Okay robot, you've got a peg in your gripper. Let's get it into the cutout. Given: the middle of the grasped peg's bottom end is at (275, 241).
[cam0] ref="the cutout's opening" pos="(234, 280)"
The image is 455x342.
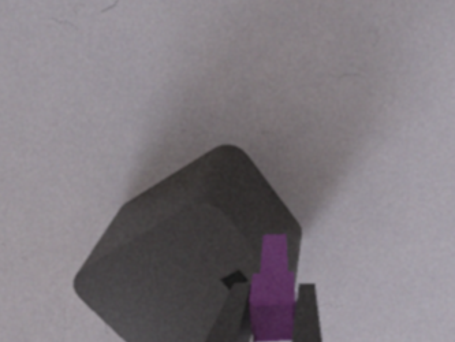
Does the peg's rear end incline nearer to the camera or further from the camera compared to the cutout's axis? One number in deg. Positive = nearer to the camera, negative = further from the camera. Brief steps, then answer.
If it were straight, the peg would be seen about 32° from end-on
It's seen about 16° from end-on
Its rear end leans 32 - 16 = 16° nearer to the camera, so its tip points further from the camera
Answer: 16

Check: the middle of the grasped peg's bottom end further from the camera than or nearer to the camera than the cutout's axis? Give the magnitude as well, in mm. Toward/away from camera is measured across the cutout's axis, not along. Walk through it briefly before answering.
Tip at (275, 241), cutout at (234, 280)
Gap along the axis ≈ 1.2 mm
Pushed straight in, it lands at (275, 239)
Its miss has a component of 49.0 px nearer to the camera
Scale that way ≈ 2.35 px/mm
Offset = 49.0 / 2.35 = 20.9 mm
Answer: 20.9 mm nearer

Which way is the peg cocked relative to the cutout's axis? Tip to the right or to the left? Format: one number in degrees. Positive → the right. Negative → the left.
-2

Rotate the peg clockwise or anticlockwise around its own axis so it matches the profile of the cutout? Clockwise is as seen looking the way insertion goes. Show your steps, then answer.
Across its tip, its midline runs from (263, 241) to (286, 240)
Matched to the cutout, that would run from (265, 247) to (284, 235)
So it's rolled about 32° clockwise
Answer: anticlockwise

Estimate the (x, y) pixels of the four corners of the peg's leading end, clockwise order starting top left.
(263, 235), (286, 234), (286, 247), (264, 248)

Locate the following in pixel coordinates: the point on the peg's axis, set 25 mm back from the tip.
(274, 263)

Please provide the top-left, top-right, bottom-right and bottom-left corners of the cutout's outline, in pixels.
(219, 279), (239, 269), (249, 280), (229, 291)

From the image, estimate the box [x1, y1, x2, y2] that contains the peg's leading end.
[263, 234, 286, 248]

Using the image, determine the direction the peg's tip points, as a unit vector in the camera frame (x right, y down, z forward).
[-0.11, -0.30, 0.95]
